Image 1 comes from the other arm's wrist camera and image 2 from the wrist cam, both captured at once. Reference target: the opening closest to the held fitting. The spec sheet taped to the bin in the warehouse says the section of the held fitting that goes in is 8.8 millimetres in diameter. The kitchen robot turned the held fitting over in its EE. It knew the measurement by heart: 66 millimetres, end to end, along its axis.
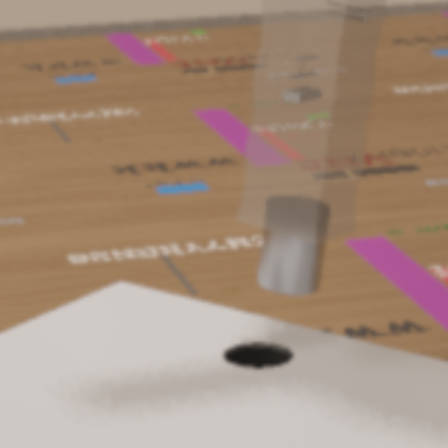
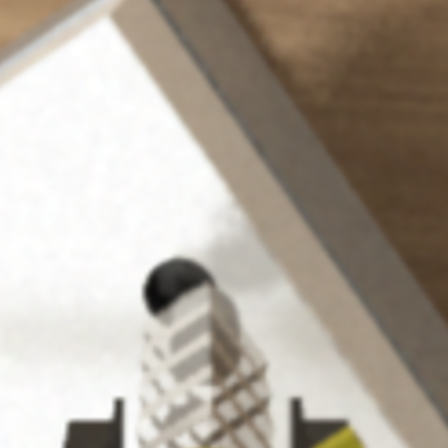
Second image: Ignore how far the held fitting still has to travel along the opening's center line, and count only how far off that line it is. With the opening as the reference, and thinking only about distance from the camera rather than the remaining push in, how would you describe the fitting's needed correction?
Further from the camera
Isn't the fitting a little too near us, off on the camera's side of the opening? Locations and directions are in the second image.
Yes
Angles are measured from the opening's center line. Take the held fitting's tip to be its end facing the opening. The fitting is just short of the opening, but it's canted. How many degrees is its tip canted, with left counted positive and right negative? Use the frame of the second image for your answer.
+6°
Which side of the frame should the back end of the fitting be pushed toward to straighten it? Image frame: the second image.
Left
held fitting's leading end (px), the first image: (288, 284)
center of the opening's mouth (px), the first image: (258, 355)
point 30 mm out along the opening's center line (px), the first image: (258, 145)
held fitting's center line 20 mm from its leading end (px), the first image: (306, 143)
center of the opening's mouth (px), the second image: (179, 293)
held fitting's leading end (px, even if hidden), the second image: (205, 319)
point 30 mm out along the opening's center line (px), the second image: (149, 375)
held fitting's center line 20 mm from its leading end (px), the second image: (205, 380)
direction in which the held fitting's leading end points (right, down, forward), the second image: [0.00, -0.23, 0.97]
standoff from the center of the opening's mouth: 9.8 mm
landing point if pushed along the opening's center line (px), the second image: (213, 294)
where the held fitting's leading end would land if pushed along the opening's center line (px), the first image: (287, 351)
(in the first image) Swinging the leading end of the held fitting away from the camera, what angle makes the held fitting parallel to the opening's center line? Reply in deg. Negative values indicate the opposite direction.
1
